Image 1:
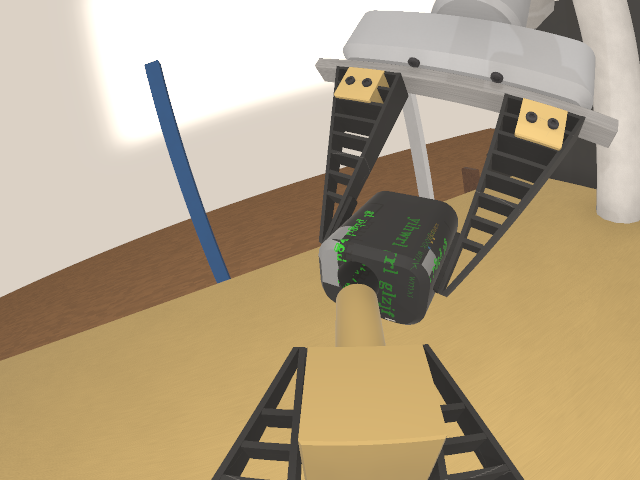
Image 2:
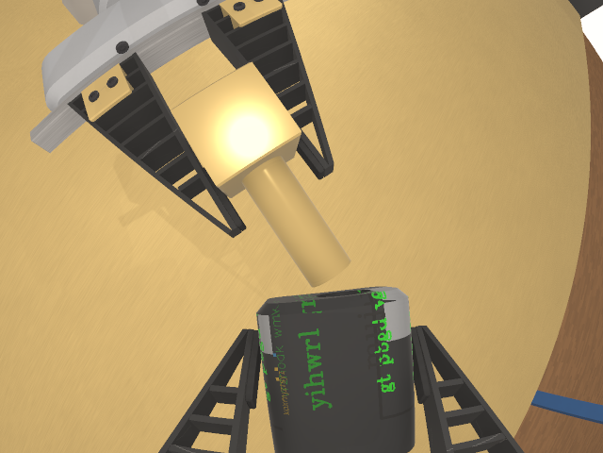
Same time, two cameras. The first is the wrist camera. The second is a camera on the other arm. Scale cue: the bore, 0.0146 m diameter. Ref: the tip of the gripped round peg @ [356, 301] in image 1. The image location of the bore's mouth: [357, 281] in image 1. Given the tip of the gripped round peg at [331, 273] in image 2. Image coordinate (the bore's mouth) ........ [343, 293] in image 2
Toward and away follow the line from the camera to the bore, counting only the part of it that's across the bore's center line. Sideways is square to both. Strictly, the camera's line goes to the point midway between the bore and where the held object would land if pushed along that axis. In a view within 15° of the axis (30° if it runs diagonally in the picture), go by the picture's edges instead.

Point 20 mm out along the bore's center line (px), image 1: [325, 321]
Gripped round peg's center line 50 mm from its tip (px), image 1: [367, 445]
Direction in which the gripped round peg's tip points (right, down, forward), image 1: [0.02, -0.40, 0.91]
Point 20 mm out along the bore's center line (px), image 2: [335, 216]
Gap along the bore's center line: 5.5 mm
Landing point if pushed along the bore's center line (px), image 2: [333, 293]
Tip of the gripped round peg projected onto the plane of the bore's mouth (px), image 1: [364, 291]

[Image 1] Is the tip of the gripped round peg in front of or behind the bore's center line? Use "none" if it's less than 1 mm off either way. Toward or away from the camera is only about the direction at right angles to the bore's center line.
Behind

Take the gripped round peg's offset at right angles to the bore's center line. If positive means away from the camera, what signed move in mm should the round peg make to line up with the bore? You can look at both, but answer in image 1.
-1.8 mm

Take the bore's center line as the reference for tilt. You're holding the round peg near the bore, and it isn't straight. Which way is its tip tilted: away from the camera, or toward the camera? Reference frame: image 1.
away

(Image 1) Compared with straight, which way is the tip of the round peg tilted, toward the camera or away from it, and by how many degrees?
Away from the camera, 21°

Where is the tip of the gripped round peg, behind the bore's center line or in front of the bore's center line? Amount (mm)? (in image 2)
Behind, 2.8 mm
